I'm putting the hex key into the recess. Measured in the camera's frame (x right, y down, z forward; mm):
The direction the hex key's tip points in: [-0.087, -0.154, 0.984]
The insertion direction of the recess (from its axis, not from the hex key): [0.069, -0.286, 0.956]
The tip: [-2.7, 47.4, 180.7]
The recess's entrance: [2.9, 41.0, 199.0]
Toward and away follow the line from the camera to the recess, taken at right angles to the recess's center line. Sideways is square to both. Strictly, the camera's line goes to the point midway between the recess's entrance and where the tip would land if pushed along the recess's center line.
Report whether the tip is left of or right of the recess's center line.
Left

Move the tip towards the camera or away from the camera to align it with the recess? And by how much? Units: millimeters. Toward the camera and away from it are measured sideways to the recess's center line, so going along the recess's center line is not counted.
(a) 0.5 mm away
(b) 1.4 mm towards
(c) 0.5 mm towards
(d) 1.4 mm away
b

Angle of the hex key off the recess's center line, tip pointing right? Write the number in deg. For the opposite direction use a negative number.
-8

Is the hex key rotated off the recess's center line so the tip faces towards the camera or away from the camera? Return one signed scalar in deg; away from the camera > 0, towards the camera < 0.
+9
